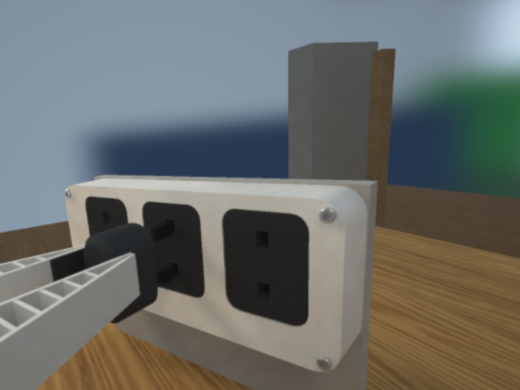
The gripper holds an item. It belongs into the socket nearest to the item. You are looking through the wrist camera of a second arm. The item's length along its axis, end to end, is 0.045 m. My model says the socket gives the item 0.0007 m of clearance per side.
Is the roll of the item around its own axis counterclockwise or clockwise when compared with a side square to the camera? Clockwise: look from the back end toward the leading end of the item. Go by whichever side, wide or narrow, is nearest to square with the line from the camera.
Clockwise
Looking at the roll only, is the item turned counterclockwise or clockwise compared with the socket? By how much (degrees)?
0°
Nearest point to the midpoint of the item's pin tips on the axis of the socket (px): (170, 249)
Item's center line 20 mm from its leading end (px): (141, 263)
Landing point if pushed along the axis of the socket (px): (172, 249)
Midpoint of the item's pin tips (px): (170, 250)
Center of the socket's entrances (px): (172, 249)
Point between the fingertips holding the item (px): (113, 267)
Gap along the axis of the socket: 1.0 mm
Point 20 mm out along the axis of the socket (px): (143, 262)
